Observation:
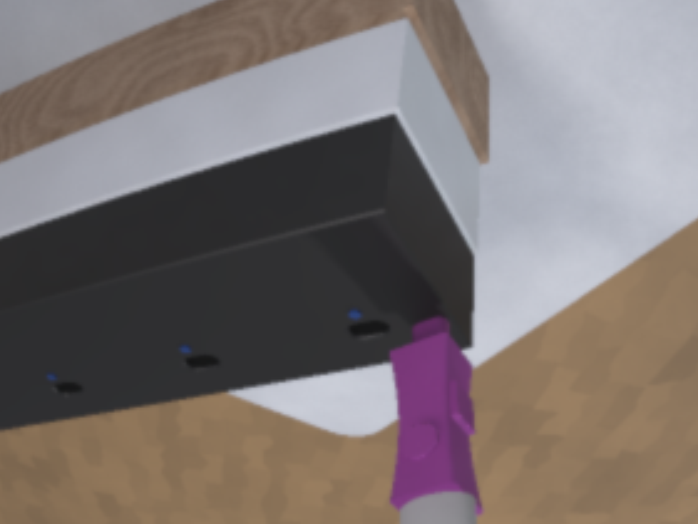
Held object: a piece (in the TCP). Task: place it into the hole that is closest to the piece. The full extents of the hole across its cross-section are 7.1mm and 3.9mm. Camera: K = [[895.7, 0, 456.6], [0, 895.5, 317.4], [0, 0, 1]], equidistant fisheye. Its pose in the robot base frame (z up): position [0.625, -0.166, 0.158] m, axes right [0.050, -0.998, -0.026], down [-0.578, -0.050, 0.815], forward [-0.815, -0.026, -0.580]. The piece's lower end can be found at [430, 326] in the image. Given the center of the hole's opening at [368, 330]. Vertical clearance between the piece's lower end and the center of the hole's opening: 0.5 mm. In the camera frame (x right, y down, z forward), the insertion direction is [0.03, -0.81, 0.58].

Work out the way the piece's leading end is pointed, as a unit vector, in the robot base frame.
[-0.11, 0.07, -0.99]

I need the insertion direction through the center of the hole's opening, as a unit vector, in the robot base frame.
[0.00, 0.00, -1.00]

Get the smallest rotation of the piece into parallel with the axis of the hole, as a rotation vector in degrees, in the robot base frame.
[-4, -7, 0]

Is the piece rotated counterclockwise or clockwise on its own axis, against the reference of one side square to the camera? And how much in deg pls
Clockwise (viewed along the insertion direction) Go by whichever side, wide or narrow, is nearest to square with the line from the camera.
Counterclockwise, 26°

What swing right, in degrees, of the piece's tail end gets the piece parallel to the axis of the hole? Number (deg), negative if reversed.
-3
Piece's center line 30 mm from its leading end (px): [436, 483]

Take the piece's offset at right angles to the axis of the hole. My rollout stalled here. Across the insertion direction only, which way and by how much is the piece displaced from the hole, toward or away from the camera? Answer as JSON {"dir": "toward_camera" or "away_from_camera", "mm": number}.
{"dir": "toward_camera", "mm": 3.1}
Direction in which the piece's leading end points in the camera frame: [-0.05, -0.74, 0.67]
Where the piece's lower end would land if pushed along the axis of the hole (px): [430, 323]

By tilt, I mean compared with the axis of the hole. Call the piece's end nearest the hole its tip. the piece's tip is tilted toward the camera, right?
no

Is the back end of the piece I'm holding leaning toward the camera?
Yes.
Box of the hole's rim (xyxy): [348, 321, 388, 338]
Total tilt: 8°
